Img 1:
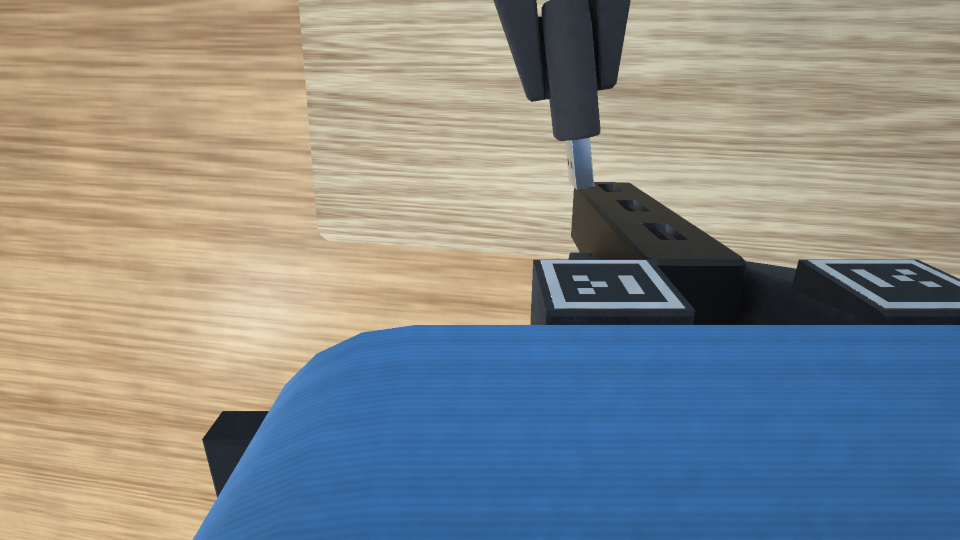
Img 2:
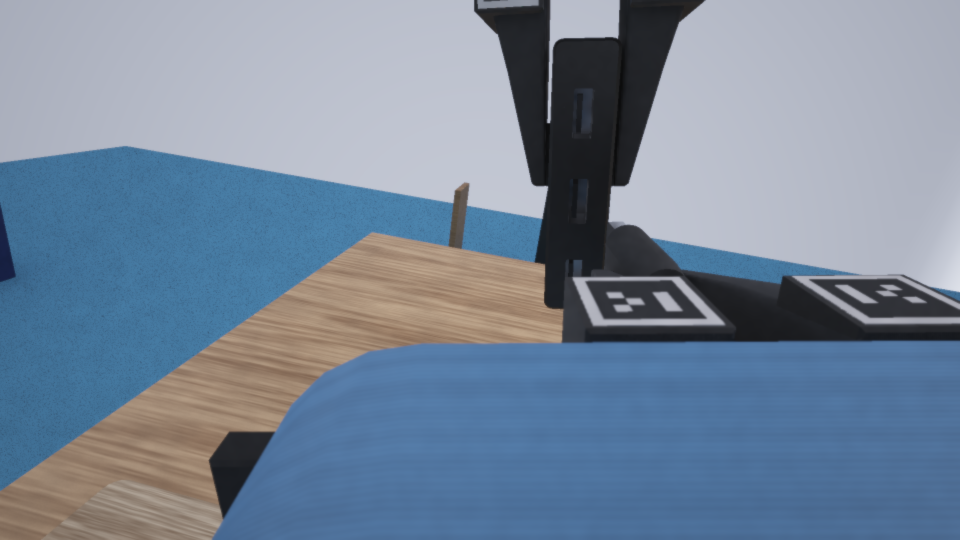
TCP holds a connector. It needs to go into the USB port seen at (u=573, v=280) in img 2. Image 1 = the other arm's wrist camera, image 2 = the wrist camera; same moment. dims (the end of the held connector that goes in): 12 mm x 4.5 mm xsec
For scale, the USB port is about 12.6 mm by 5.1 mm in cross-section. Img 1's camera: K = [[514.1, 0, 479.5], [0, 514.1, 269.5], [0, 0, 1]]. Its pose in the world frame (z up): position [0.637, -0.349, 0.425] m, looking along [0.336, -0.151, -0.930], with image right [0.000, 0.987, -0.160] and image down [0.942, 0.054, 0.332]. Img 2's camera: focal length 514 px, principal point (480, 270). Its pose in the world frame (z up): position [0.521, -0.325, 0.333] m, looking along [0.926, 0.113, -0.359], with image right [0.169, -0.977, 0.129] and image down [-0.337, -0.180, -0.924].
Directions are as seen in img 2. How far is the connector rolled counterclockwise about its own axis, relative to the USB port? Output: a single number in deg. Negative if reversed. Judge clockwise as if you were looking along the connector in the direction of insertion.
0

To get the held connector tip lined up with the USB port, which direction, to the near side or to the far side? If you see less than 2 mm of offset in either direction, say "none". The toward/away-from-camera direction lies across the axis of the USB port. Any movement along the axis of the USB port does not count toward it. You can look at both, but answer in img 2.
Far side

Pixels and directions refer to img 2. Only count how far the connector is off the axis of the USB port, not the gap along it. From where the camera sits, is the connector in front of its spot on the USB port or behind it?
in front

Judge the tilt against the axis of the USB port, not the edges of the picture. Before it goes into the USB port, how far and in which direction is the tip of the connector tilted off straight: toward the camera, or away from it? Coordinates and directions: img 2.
2° toward the camera

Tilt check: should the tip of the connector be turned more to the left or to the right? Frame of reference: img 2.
right

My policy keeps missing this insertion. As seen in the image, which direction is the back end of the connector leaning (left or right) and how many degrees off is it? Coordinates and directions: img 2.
Right, 9 degrees
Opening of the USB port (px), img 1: (609, 187)
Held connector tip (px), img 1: (581, 184)
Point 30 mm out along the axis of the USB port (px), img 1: (619, 71)
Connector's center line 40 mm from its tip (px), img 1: (564, 10)
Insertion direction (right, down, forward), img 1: [0.00, 0.94, 0.33]
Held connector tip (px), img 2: (613, 242)
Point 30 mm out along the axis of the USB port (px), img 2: (573, 325)
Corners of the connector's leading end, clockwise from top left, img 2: (607, 221), (623, 221), (620, 263), (603, 263)
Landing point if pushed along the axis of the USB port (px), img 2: (613, 239)
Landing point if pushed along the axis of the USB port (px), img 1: (580, 196)

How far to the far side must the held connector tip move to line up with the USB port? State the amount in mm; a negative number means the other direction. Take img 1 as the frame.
15

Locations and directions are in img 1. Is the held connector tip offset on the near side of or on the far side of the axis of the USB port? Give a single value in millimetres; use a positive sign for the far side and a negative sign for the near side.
-15

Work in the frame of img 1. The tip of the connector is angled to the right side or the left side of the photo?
It is angled to the right side.

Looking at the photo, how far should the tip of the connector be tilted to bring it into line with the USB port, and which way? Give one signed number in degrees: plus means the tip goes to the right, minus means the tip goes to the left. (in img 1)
-9°
